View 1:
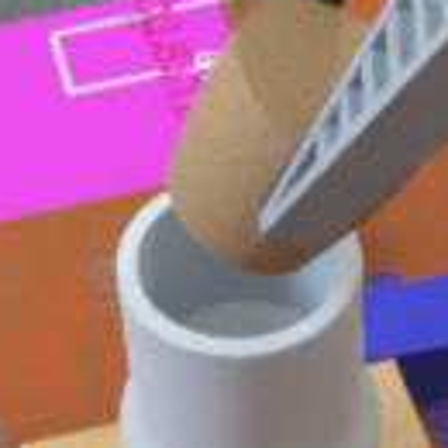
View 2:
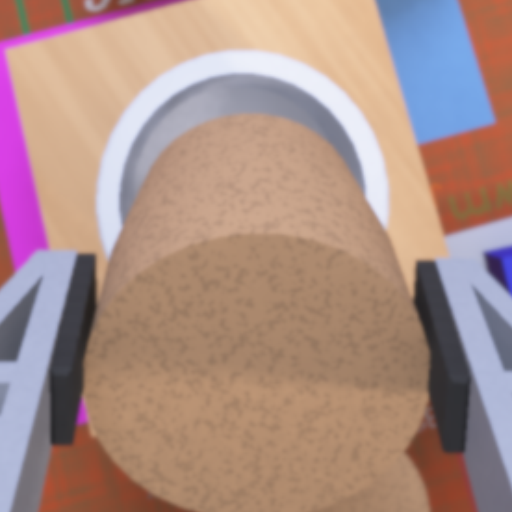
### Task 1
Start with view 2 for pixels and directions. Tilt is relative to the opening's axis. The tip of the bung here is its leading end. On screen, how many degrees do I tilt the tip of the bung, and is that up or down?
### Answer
31°, down

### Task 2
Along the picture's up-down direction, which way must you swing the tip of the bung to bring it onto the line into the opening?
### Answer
Downward

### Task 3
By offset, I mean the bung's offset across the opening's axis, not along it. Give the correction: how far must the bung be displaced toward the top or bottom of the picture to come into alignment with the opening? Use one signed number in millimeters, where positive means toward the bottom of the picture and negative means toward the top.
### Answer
-1.2 mm
